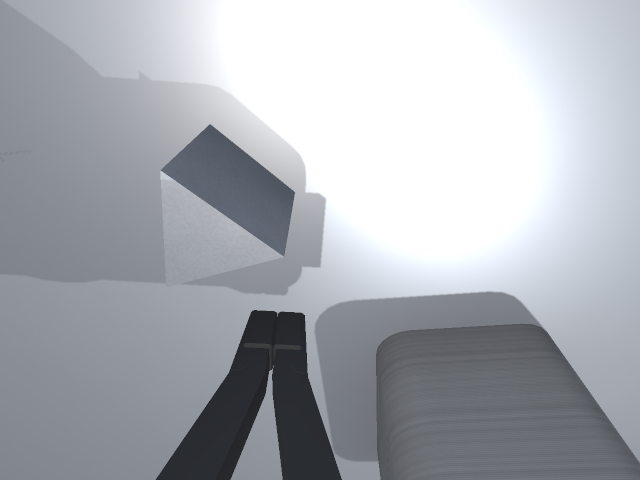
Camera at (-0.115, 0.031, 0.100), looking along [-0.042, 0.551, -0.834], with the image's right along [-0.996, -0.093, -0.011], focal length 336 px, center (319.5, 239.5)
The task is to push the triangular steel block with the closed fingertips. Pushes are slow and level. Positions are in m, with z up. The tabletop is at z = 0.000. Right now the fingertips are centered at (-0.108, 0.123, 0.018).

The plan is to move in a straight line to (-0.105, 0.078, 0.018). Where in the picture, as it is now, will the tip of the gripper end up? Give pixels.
(271, 213)

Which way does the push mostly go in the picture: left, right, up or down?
up

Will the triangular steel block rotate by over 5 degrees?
Yes

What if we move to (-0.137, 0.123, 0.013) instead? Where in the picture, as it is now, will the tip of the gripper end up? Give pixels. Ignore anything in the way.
(358, 319)

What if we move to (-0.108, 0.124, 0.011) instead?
(280, 311)

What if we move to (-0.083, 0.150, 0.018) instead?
(211, 366)
